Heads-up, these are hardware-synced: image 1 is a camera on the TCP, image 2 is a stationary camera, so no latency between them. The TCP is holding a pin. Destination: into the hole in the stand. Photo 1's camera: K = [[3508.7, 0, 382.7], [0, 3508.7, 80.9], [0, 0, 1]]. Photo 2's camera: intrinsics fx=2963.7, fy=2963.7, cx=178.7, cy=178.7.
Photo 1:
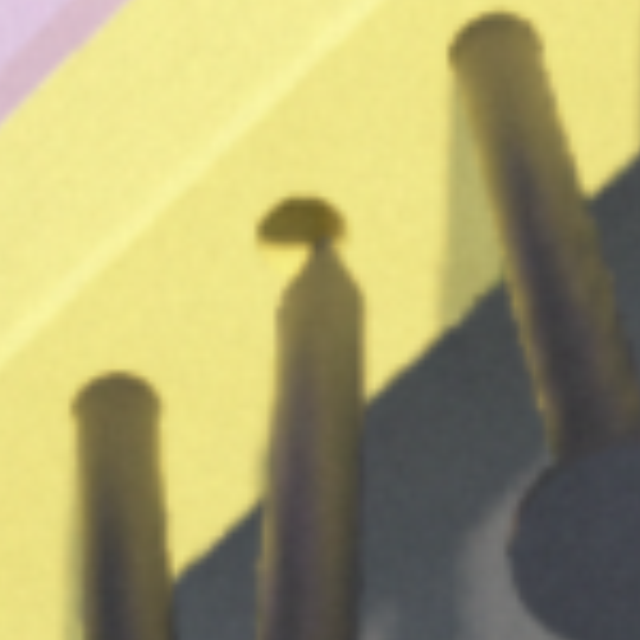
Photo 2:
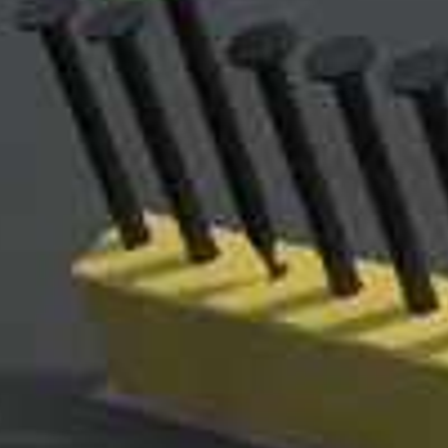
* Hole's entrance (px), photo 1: (302,235)
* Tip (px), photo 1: (325,240)
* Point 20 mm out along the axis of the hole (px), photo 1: (332,424)
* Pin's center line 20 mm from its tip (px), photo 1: (317,429)
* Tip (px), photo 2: (274,271)
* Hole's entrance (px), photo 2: (274,271)
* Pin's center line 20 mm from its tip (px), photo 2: (238,169)
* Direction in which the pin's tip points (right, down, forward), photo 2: [0.31, 0.85, 0.42]
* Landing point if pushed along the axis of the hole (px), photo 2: (275,275)
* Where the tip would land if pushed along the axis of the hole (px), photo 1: (324,233)
